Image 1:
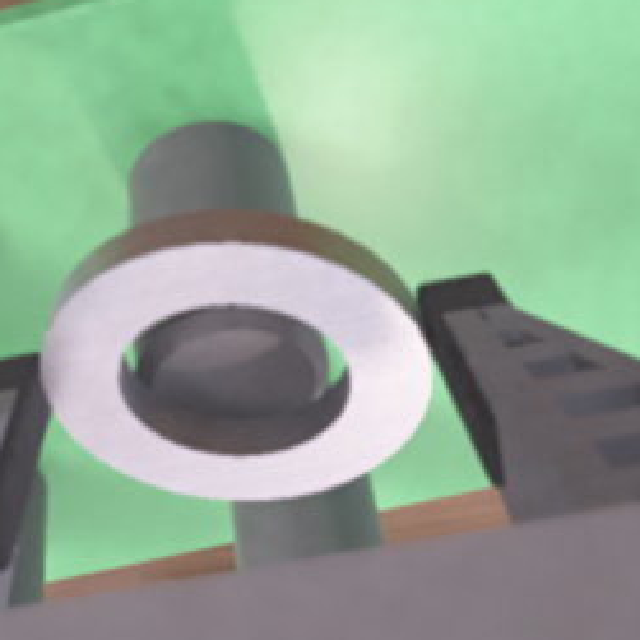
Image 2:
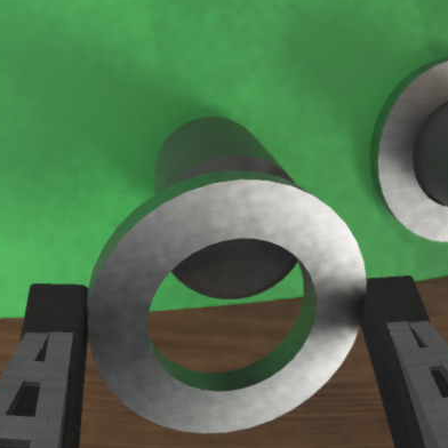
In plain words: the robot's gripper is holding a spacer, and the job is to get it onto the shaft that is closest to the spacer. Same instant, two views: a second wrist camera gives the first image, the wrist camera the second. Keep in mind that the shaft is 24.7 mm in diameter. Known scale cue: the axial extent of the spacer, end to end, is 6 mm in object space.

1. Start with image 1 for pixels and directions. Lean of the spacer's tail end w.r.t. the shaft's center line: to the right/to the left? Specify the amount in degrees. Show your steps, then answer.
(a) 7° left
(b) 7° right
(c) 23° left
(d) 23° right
Leading end at (235, 347)
10 mm back along its center line: (232, 417)
If it were straight, that would be at (244, 415)
The difference has a component of 11.6 px to the left
At about 9.14 px/mm, that's 11.6 / 9.14 = 1.3 mm
Its tail end leans asin(1.3 / 10) = 7° that way, so its leading end points to the right
Answer: a
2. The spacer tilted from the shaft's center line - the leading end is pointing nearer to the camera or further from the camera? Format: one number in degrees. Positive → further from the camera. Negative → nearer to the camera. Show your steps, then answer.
If it were straight, the spacer would be seen about 48° from end-on
It's seen about 49° from end-on
Its tail end leans 49 - 48 = 1° further from the camera, so its leading end points nearer to the camera
Answer: -1
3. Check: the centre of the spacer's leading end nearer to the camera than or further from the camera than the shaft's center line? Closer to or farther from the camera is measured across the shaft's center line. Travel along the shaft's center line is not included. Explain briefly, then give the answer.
Image 1: leading end at (235, 347), shaft at (234, 388)
Image 2: leading end at (225, 303), shaft at (236, 234)
Let g be the gap along the axis, d the offset away from image 1's camera, and s the offset to the right in image 1
s ≈ 0.8 mm
In image 1 it looks -4.6 mm out along the axis: 0.77 g + 0.64 d = -4.6
In image 2 it looks 9.5 mm out along the axis: 0.37 g - 0.83 d - 0.42 s = 9.5
Solving: g = 2.8 mm, d = -10.6 mm
Answer: nearer
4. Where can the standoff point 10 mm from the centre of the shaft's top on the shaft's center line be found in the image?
(242, 455)
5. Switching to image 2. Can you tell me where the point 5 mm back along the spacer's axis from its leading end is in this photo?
(233, 317)
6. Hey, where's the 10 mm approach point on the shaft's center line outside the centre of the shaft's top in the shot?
(246, 259)
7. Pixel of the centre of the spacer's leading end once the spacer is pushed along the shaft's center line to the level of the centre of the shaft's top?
(223, 295)
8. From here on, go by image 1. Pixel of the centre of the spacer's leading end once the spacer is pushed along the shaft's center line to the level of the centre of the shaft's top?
(233, 328)
